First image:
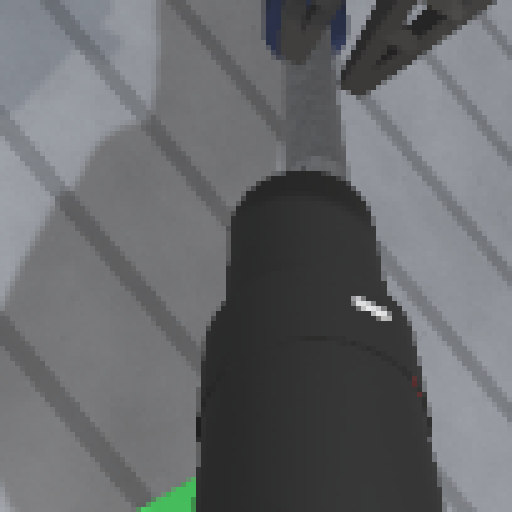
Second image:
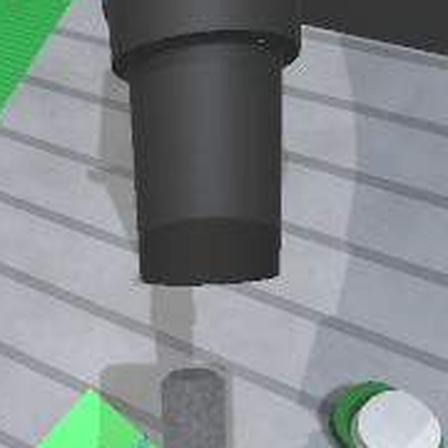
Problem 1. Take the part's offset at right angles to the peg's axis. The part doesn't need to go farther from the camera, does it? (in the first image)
Yes, it does.
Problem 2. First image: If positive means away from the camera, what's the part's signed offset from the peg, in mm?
-1.1 mm
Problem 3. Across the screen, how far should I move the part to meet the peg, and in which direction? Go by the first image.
2.3 mm to the right
